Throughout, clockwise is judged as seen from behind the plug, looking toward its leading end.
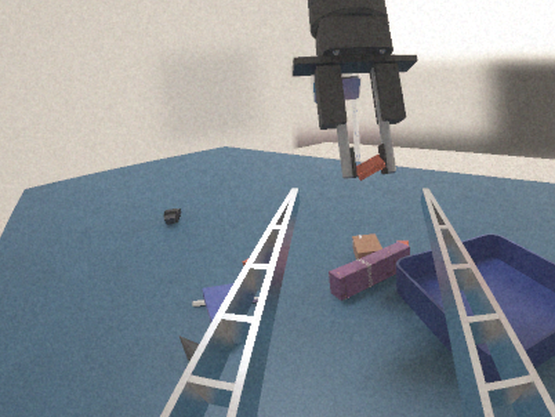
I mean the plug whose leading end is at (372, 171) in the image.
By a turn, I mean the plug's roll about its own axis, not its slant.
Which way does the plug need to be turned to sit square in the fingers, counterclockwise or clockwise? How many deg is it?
25° counterclockwise

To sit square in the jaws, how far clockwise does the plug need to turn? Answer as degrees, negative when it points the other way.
-25

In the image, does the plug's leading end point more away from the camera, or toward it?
toward
